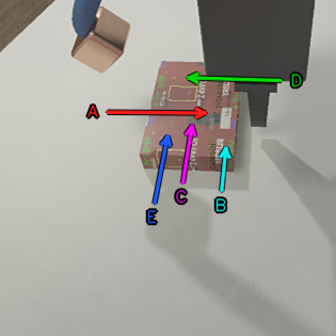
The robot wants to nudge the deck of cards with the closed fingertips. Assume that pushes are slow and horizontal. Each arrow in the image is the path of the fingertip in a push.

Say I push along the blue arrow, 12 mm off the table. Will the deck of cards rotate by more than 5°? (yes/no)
yes
